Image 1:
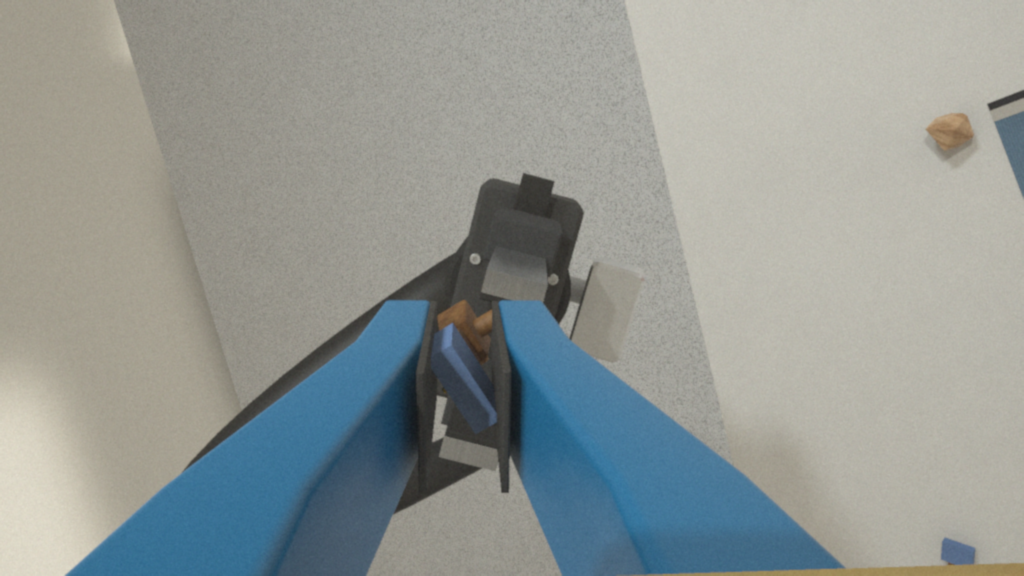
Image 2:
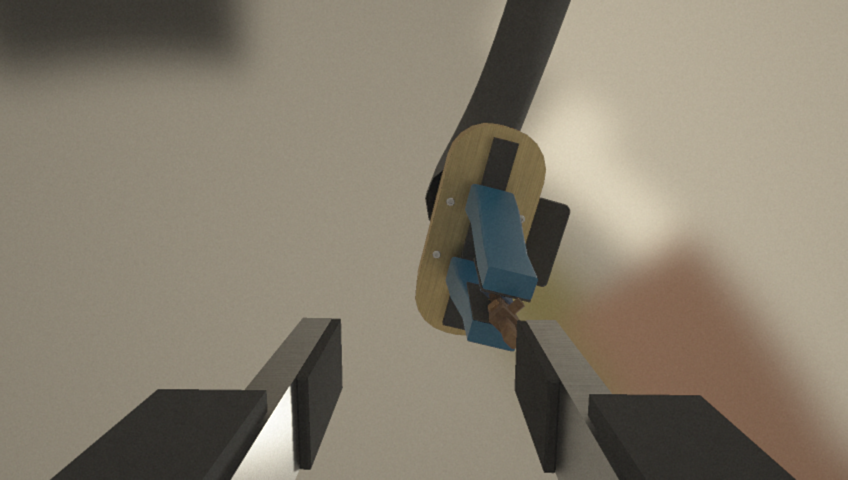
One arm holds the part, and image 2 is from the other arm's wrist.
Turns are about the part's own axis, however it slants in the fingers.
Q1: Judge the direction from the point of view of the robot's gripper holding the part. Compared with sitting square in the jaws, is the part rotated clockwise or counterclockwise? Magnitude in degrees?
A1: counterclockwise, 32 degrees
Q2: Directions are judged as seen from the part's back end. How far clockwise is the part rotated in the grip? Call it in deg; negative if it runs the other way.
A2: -32
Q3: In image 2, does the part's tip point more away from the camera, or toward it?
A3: toward
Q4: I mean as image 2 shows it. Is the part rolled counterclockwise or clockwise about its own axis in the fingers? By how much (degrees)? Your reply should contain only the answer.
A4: clockwise, 32 degrees
